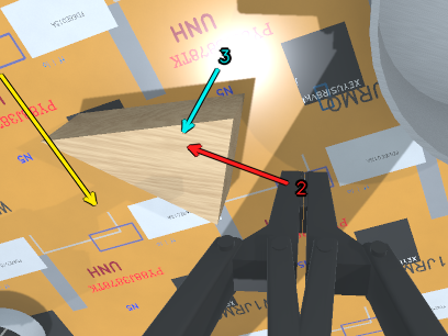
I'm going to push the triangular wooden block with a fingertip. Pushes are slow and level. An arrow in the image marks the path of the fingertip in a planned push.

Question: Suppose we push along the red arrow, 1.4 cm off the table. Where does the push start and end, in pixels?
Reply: From [286, 183] to [189, 147]

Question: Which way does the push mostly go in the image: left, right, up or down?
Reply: left

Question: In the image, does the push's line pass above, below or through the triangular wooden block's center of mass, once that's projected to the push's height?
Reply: Through it

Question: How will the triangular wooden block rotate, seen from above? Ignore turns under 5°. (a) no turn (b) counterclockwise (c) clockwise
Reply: a
